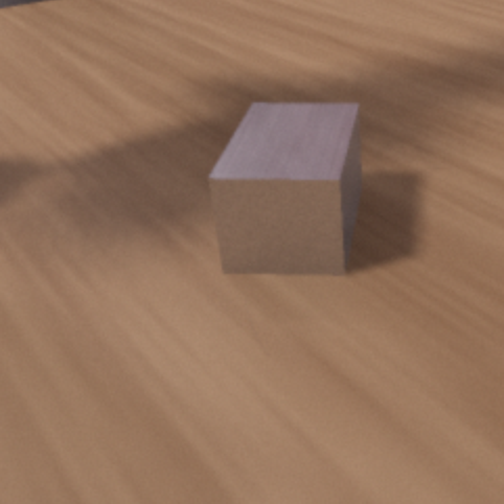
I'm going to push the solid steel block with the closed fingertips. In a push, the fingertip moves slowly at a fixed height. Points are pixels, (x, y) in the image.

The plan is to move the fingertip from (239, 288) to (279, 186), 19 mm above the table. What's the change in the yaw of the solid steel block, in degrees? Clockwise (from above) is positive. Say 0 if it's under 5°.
0
